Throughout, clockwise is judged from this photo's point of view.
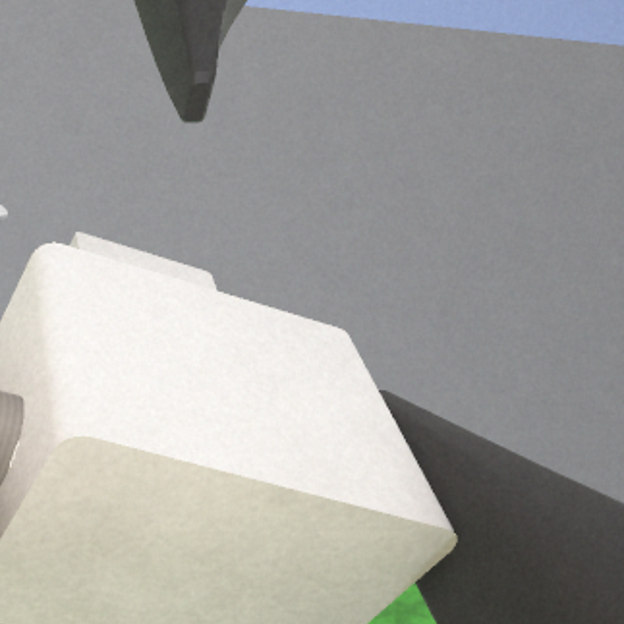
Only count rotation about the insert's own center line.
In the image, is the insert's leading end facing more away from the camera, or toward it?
Away
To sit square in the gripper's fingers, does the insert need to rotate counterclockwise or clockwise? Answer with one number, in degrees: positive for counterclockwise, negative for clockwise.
19
